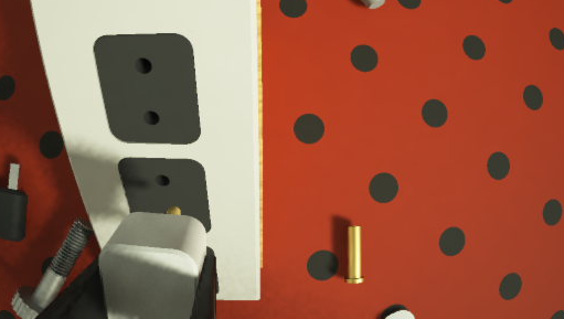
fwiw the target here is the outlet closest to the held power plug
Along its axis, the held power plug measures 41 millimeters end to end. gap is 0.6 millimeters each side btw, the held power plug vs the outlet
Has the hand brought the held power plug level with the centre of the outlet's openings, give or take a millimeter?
no
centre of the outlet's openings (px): (165, 199)
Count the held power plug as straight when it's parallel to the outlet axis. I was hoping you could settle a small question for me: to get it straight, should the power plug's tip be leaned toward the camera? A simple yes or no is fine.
Yes
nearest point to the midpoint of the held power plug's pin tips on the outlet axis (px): (156, 235)
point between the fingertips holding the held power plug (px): (162, 270)
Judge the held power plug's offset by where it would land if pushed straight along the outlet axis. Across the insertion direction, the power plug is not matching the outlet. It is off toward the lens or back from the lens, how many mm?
Toward the lens, 1.8 mm.
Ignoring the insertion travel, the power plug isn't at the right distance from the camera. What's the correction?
Move it farther from the camera.
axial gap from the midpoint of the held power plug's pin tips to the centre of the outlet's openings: 18.5 mm
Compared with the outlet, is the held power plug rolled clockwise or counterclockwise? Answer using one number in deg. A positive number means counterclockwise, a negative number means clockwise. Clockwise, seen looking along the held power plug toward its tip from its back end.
-2
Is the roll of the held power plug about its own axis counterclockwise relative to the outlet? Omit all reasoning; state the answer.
no
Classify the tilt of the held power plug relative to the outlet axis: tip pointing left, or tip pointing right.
right
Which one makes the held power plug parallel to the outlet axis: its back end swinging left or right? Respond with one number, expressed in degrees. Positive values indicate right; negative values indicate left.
+5
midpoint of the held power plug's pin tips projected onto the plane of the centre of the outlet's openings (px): (182, 199)
